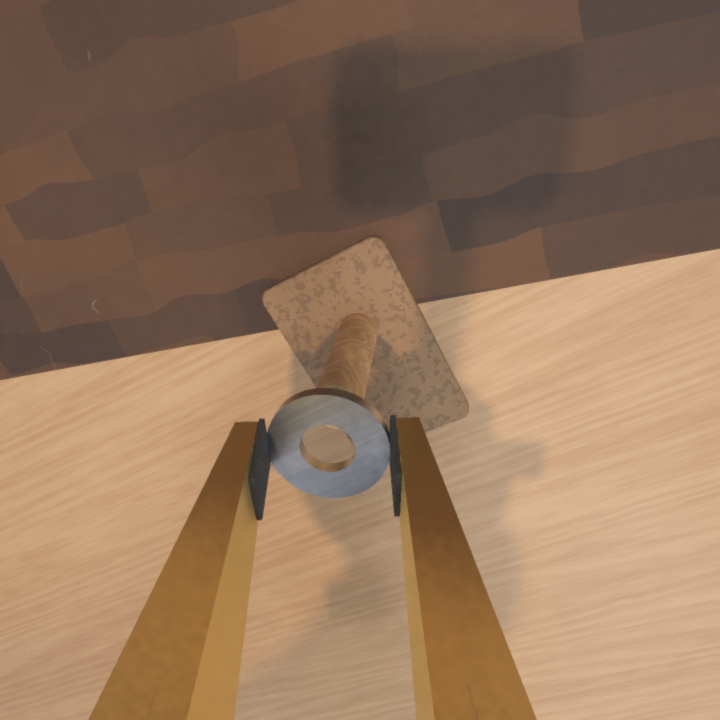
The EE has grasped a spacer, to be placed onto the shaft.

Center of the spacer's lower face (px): (329, 440)
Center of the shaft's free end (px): (336, 407)
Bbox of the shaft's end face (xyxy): [311, 385, 361, 428]
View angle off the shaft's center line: 33°
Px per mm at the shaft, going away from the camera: 2.9
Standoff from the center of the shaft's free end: 8.8 mm
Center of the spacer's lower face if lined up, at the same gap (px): (331, 423)
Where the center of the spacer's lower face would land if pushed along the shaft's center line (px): (334, 423)
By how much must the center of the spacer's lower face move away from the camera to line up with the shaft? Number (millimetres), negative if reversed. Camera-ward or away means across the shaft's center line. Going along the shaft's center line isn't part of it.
-5.5
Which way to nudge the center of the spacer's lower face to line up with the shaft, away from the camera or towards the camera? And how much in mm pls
5.5 mm towards
